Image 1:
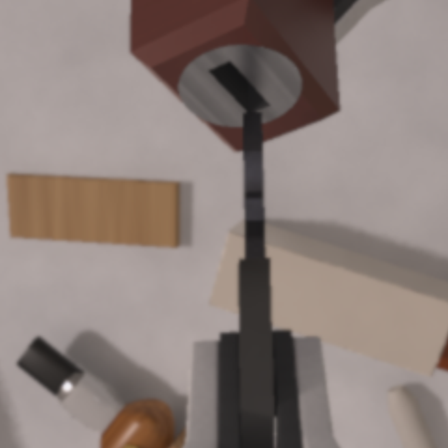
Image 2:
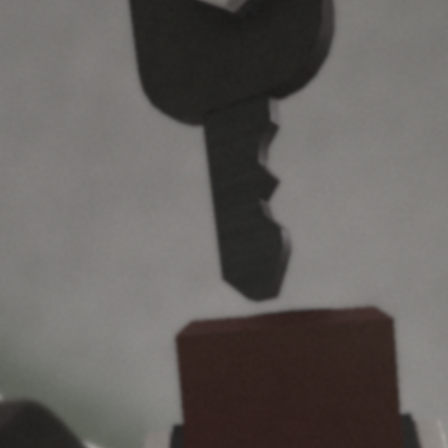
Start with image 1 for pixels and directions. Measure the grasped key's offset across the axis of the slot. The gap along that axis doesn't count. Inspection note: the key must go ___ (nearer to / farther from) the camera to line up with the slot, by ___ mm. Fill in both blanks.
Nearer to, 2.6 mm

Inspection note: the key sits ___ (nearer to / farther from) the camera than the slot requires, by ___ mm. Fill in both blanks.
Farther from, 2.6 mm

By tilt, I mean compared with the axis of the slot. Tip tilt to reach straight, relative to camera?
2.9° away from the camera.

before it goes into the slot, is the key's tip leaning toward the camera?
yes

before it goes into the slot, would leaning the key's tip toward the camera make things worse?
yes

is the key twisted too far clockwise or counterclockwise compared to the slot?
clockwise

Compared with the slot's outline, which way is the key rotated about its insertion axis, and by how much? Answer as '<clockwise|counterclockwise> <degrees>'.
clockwise 28.5

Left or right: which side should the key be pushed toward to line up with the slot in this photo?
left

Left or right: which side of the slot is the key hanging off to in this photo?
right

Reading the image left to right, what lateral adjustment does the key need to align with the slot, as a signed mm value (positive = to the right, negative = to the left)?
-1.4 mm
